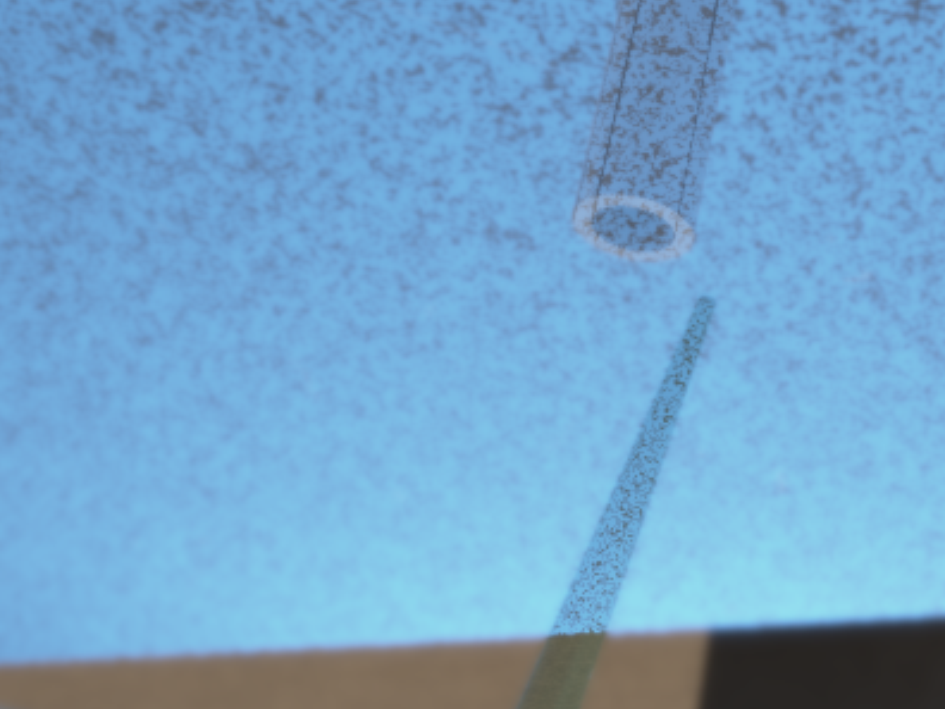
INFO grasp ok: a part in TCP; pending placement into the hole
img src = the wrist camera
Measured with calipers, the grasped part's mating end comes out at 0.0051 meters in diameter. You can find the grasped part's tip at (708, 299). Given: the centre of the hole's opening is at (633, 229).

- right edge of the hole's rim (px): (674, 238)
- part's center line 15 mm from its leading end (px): (614, 539)
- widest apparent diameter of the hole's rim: 86 px
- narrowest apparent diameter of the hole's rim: 43 px
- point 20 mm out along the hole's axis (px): (576, 509)
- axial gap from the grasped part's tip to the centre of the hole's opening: 10 mm
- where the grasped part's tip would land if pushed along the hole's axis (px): (731, 157)
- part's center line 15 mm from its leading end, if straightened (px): (666, 544)
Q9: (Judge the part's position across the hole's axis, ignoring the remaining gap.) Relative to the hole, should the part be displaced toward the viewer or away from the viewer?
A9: Away from the viewer
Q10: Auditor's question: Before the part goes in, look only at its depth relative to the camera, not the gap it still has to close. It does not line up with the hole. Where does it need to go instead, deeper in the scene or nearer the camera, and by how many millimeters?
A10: Deeper in the scene, 10 mm
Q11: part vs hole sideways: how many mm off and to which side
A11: 5 mm, right
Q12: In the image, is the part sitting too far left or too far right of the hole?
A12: Right
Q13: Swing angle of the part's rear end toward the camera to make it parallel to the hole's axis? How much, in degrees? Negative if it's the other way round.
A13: 5
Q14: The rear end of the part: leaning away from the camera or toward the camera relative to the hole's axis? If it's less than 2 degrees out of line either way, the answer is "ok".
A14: away
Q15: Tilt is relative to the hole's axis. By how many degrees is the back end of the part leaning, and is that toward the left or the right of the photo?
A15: 10°, toward the left.
